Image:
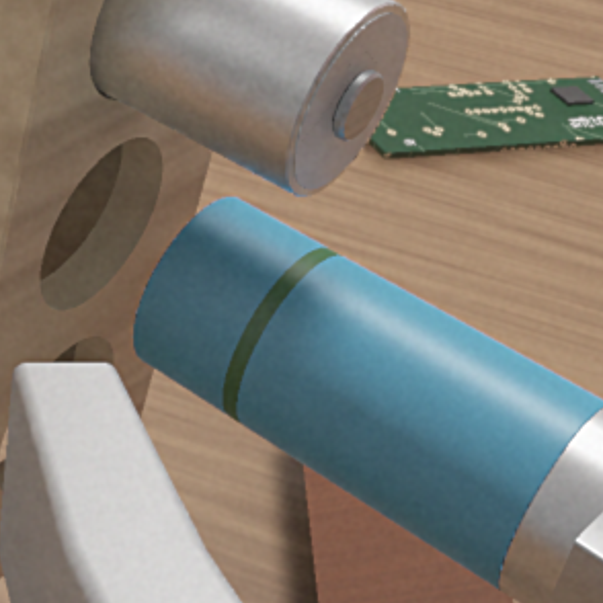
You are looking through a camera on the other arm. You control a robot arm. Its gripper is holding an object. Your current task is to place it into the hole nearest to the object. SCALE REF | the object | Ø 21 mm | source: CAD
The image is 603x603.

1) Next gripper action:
Move the object 6.6 mm closer to the camera. Then guide it straight in.
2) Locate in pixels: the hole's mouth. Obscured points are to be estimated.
[102, 224]
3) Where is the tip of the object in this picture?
[188, 278]
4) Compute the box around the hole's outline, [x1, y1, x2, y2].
[40, 137, 162, 310]
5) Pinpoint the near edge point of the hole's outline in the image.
[66, 202]
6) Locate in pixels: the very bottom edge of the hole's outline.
[52, 308]
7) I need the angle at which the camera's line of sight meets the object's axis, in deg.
68.9 degrees
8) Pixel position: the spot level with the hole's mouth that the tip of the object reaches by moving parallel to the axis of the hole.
[122, 239]
